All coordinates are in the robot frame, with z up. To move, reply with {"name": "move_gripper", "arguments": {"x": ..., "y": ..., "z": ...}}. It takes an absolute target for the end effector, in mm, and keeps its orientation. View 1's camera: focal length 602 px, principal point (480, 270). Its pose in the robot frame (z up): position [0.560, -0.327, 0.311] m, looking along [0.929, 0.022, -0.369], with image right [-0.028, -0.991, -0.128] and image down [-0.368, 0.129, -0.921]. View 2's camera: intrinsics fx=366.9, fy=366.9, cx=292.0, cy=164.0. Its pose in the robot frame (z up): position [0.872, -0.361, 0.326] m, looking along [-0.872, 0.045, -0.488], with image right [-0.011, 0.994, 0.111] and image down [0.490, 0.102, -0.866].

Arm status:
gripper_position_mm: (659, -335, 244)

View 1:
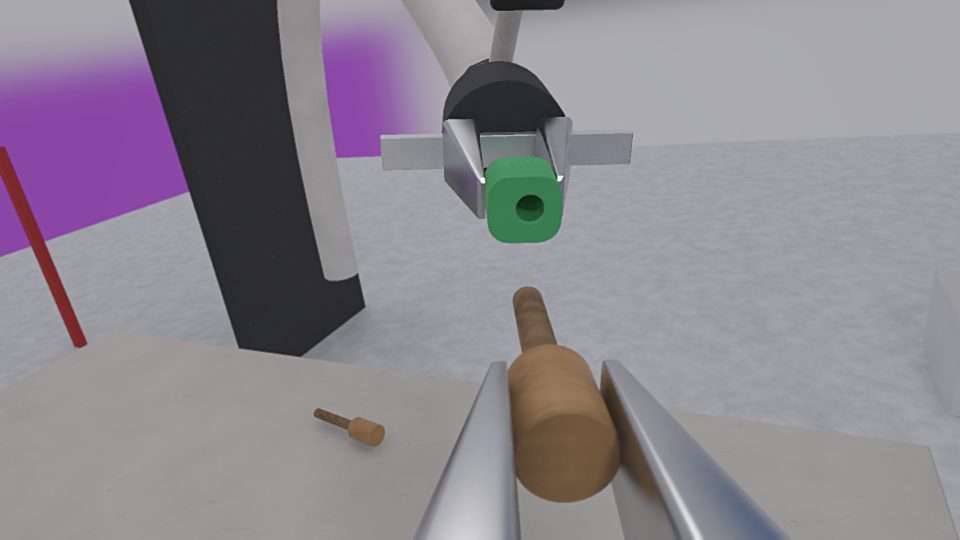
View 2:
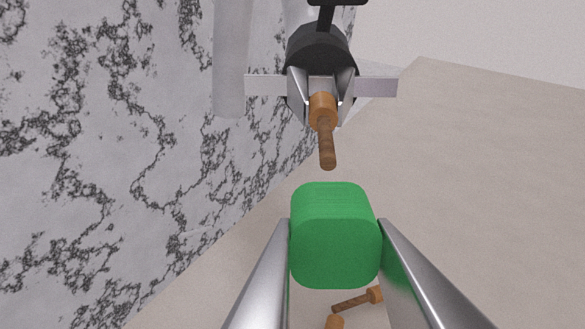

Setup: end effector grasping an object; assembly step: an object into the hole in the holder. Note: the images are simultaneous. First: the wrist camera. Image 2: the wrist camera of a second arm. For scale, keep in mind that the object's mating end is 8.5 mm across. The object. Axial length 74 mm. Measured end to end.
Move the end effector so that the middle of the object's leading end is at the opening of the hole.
{"name": "move_gripper", "arguments": {"x": 713, "y": -343, "z": 254}}
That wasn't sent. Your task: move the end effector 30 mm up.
{"name": "move_gripper", "arguments": {"x": 659, "y": -335, "z": 274}}
